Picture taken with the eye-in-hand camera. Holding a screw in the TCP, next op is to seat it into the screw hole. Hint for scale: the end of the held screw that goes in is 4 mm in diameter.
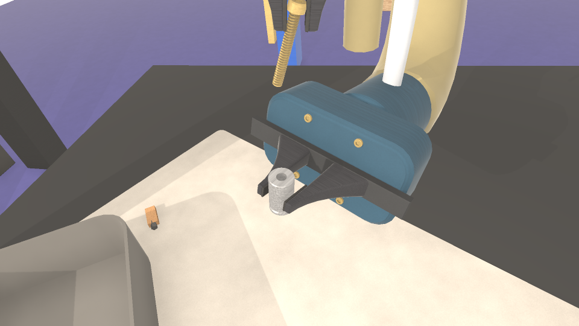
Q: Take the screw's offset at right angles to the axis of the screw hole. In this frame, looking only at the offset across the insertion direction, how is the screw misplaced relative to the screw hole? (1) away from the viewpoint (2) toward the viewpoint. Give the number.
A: 1
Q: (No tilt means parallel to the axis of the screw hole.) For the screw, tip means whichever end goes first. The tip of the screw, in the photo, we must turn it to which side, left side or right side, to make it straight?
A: right
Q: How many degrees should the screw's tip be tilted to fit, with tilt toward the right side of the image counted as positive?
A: 13°
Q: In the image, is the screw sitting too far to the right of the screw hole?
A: No
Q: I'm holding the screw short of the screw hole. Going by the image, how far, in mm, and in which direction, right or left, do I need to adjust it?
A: 1.7 mm, right
